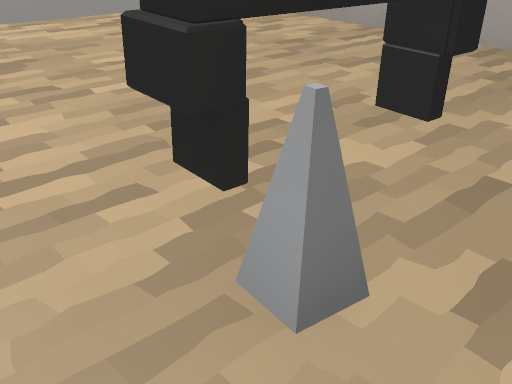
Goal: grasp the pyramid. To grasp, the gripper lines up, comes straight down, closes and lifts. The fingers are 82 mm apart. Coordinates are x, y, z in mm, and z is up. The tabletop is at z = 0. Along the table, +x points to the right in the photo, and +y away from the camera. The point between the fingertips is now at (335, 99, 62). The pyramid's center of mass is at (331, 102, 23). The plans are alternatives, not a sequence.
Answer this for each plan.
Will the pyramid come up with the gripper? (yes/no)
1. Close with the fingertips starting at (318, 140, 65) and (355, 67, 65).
yes
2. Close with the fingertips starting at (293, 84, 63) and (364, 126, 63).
yes
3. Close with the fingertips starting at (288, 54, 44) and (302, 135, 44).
no
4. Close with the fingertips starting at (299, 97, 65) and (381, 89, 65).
yes
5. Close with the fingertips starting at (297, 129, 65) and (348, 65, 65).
yes
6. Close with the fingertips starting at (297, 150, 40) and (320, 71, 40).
no
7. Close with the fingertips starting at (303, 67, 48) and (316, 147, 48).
no
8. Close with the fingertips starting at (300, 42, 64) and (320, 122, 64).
no
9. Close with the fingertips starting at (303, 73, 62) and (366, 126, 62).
yes
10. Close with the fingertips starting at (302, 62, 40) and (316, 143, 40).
no
